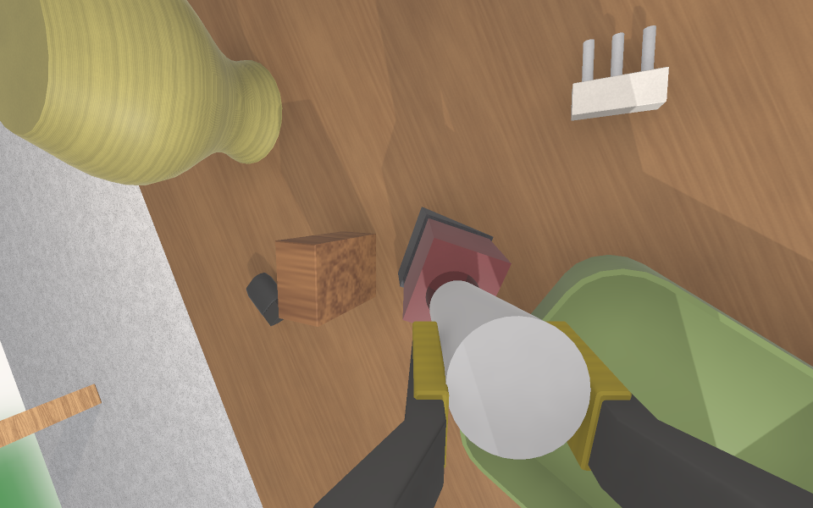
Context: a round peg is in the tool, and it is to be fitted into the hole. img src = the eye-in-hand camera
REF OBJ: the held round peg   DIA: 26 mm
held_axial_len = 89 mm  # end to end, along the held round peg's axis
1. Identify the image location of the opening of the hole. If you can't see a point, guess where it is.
[453, 296]

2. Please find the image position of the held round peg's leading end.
[457, 308]

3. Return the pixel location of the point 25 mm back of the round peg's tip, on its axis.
[465, 319]

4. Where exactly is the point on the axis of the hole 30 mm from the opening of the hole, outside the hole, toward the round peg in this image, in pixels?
[462, 329]

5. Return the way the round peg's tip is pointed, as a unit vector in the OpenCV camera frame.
[0.04, 0.01, 1.00]

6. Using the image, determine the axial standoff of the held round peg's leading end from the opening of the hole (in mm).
10.8

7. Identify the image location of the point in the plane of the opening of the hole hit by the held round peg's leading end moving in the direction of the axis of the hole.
[454, 298]

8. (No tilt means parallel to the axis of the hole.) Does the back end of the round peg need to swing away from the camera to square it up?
Yes

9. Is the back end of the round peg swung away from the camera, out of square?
No

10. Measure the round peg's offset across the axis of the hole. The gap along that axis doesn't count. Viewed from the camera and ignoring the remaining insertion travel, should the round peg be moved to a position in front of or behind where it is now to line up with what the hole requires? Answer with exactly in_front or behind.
in_front
